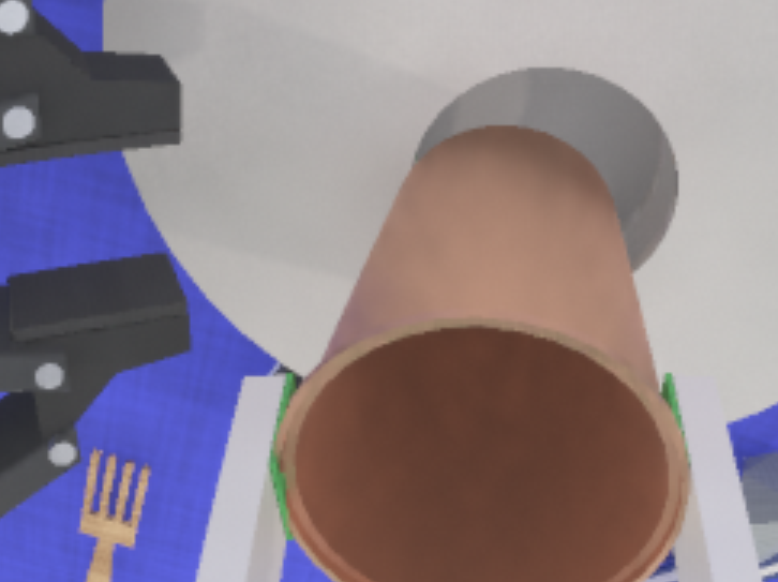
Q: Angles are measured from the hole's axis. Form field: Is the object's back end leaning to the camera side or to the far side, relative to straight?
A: The back end leans 4° to the camera side.

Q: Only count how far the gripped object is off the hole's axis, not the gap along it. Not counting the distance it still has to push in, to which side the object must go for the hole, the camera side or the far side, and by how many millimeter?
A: To the camera side, 6 mm.

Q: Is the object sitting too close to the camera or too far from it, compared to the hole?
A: Too far

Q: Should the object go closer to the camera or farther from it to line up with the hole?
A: Closer

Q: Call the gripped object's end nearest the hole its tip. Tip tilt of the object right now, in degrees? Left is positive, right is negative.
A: -3°

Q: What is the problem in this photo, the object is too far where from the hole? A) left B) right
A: A

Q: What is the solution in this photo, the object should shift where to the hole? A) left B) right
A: B

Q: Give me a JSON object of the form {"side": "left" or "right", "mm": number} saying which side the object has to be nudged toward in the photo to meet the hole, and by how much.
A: {"side": "right", "mm": 8}
